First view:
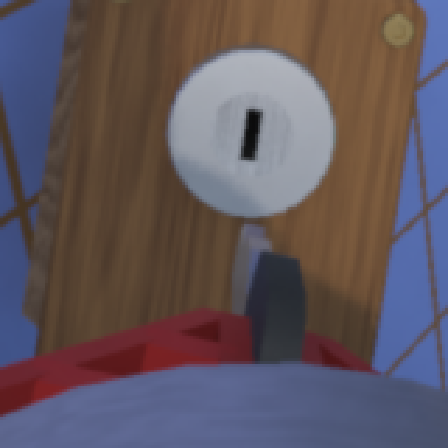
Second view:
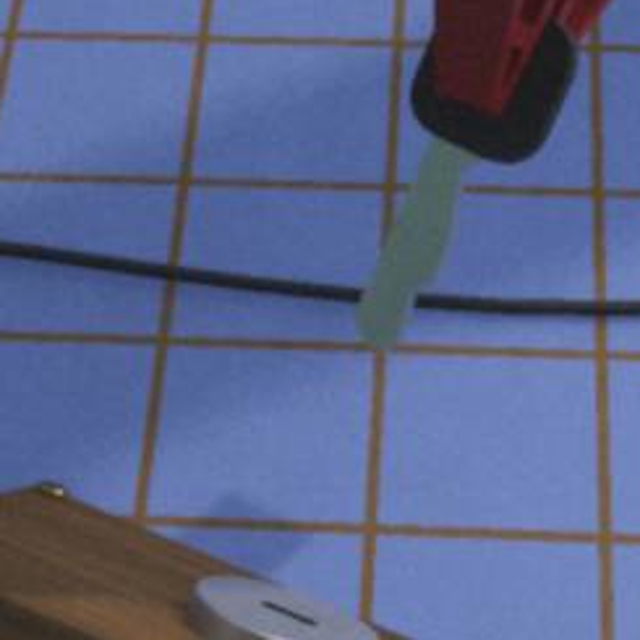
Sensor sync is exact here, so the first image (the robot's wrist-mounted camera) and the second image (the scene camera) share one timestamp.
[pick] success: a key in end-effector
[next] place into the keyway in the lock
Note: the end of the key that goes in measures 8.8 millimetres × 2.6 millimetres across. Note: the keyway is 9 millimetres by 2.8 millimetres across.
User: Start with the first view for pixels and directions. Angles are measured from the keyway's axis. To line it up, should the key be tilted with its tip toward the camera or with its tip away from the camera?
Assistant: Tilt it 6° with its tip toward the camera.

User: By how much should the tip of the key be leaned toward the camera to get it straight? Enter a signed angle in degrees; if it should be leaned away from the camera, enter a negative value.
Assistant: 6°

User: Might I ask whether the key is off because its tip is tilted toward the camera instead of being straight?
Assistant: No

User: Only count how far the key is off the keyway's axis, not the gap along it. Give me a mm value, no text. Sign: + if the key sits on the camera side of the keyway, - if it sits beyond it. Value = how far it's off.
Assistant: -0.6

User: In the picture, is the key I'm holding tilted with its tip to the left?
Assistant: Yes
